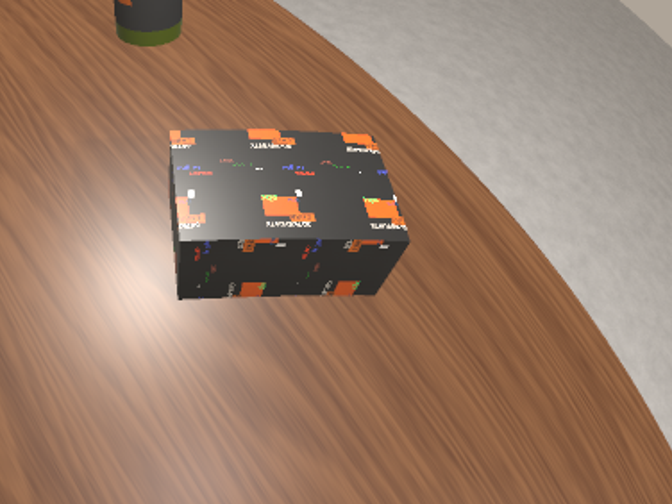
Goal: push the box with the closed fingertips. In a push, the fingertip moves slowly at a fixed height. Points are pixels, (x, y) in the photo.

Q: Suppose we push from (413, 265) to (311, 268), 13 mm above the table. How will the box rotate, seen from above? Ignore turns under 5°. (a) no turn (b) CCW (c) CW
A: c
